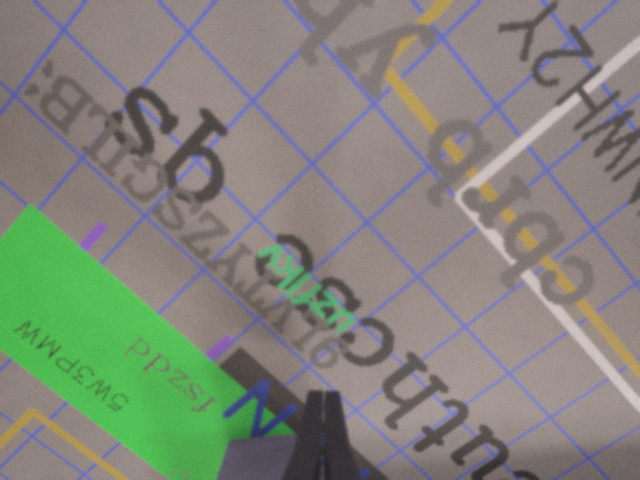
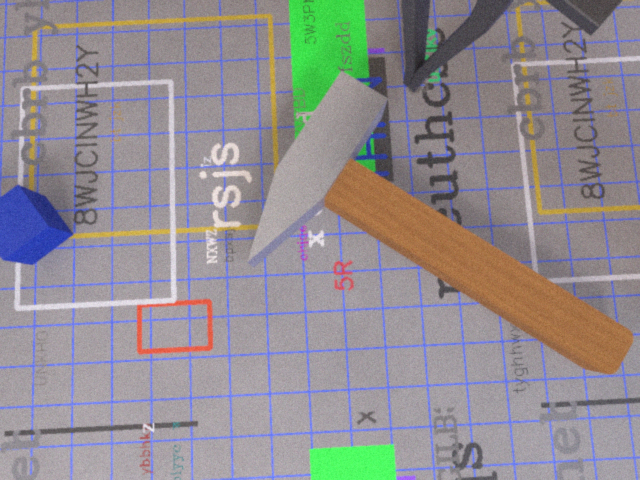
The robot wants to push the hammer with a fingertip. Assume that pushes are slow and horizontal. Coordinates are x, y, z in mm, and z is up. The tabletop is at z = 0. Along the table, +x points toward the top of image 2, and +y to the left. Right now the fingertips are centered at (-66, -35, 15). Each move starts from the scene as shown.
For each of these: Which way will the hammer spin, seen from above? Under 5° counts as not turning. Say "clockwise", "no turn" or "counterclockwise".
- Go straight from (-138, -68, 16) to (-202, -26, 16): clockwise
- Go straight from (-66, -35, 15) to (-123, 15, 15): no turn
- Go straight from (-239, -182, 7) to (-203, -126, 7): no turn
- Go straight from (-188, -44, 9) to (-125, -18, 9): counterclockwise
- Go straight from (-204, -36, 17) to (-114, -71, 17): counterclockwise
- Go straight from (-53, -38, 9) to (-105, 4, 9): no turn
